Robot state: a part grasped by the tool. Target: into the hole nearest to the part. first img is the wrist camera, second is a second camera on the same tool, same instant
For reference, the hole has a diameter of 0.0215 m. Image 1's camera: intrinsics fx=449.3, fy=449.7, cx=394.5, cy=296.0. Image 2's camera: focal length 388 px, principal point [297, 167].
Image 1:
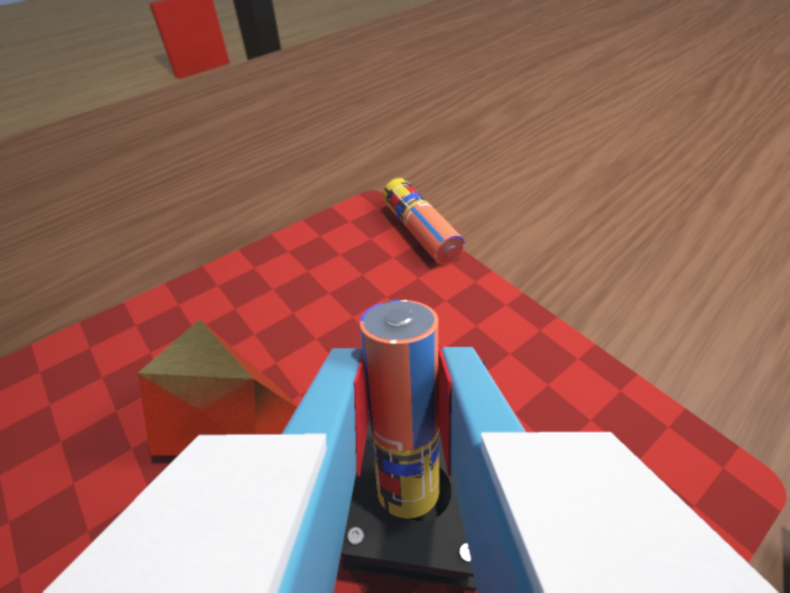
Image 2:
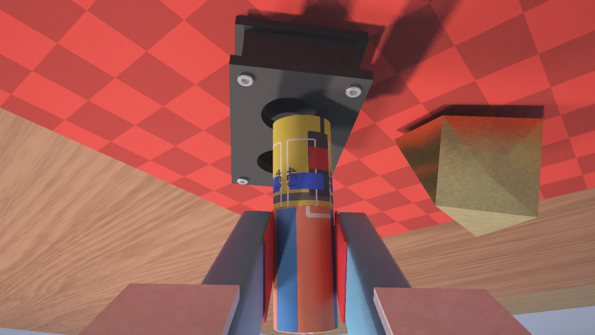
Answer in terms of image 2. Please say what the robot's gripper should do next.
Tilt the part's tail end 2 deg to the left and 17 deg nearer to the camera, pivoting on its tip. Move the part 4.7 mm to the left and 2.6 mm further from the camera. Then push it straight in.
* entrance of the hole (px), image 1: [421, 489]
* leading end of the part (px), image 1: [408, 490]
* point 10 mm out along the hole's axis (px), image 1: [421, 478]
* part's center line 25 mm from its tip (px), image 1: [405, 439]
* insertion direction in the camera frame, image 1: [0.02, 0.68, 0.73]
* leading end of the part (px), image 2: [301, 124]
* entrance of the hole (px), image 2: [289, 116]
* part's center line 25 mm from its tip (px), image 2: [302, 191]
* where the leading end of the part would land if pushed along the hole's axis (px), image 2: [301, 112]
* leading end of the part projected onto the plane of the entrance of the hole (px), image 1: [408, 496]
